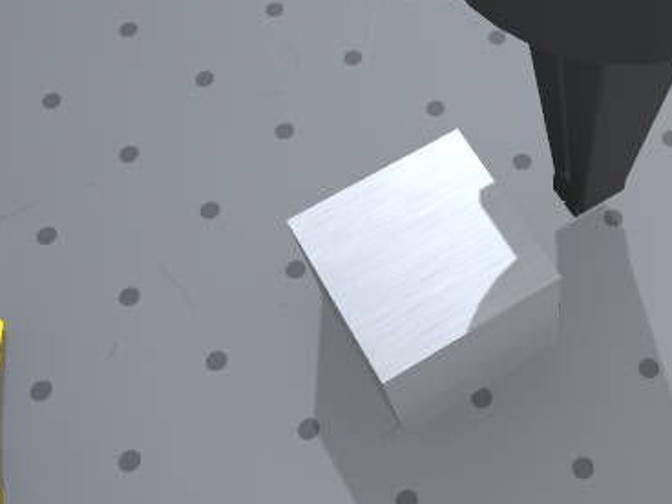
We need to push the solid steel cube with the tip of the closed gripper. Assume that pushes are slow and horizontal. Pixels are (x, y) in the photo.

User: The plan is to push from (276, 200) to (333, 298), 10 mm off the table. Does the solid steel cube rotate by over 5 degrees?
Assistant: Yes.
